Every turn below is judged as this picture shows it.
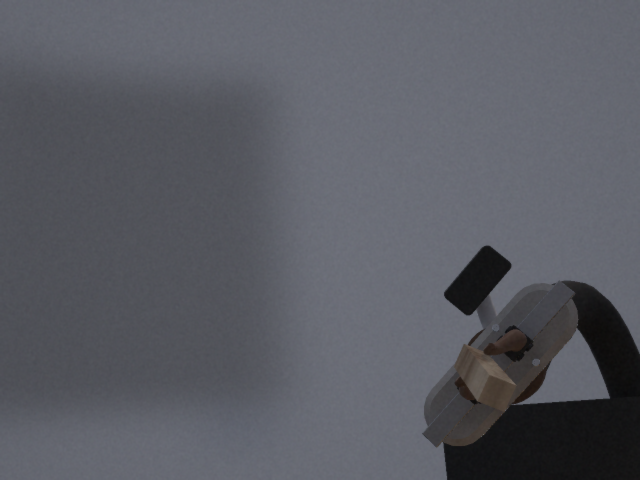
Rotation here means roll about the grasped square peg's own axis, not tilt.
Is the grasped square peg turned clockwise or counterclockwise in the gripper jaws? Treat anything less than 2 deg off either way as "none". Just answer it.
Counterclockwise
